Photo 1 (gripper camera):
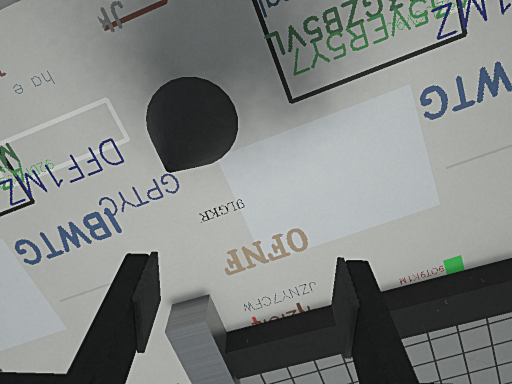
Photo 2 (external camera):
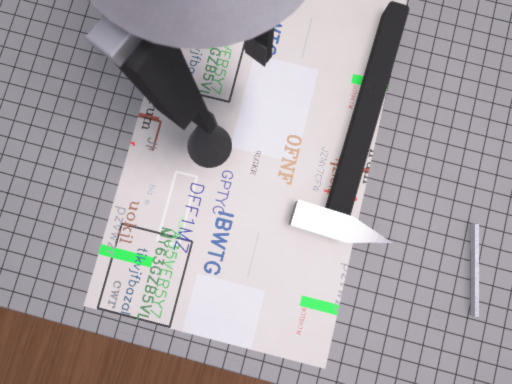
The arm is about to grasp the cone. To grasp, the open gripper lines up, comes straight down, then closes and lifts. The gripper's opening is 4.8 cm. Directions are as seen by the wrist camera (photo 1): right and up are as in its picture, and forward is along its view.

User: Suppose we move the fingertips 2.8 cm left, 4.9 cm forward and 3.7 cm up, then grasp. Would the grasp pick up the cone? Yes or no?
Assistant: Yes
